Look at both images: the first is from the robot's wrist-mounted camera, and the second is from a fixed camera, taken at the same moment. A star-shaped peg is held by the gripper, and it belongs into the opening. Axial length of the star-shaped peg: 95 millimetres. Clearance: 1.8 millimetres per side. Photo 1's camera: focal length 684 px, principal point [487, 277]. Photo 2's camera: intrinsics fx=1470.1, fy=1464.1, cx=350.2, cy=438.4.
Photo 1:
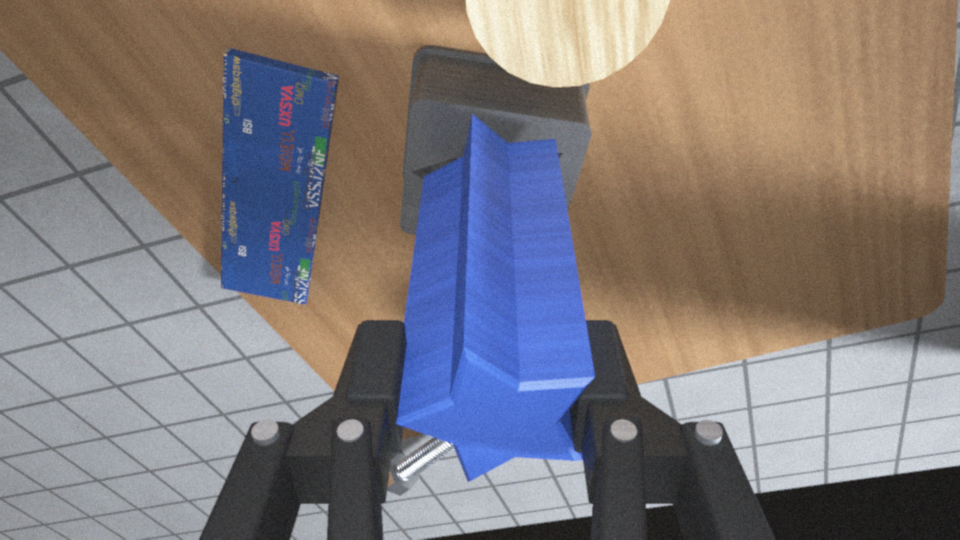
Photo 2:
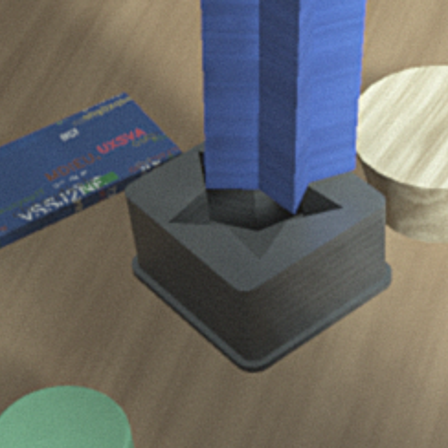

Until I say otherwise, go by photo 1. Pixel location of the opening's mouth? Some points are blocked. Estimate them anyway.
[490, 182]

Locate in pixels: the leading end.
[495, 174]

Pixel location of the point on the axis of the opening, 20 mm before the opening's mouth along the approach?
[489, 223]

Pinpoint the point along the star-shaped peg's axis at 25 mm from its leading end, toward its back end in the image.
[496, 221]

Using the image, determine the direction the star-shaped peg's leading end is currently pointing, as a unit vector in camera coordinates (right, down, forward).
[0.00, -0.63, 0.78]

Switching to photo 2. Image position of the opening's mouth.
[254, 195]

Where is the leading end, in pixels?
[275, 167]

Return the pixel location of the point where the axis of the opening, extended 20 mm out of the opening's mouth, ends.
[248, 139]

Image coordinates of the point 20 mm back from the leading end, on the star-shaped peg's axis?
[276, 106]

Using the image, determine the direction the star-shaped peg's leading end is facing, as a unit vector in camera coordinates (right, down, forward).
[-0.05, 0.66, 0.75]

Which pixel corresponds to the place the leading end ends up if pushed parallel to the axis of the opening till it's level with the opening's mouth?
[276, 183]

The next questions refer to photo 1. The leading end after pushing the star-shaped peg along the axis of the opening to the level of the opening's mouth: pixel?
[495, 163]

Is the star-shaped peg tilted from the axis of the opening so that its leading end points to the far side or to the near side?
Far side

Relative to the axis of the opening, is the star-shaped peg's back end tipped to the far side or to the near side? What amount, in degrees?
Near side, 5°

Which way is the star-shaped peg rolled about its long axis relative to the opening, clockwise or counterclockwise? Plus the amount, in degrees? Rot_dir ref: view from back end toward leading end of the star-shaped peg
Counterclockwise, 9°

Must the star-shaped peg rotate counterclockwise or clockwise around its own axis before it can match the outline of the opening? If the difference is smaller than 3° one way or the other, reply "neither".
Clockwise

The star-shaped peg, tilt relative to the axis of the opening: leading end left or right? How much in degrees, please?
Left, 1°

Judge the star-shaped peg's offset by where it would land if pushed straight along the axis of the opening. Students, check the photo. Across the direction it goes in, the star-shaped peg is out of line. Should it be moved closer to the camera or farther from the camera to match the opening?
Farther

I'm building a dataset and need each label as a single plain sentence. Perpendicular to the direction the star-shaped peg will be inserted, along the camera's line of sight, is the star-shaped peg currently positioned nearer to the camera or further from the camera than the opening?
It is positioned nearer to the camera.

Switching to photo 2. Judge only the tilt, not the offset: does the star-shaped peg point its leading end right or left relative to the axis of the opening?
Left

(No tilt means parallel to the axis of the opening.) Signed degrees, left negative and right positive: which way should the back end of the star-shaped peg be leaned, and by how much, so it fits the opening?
-4°
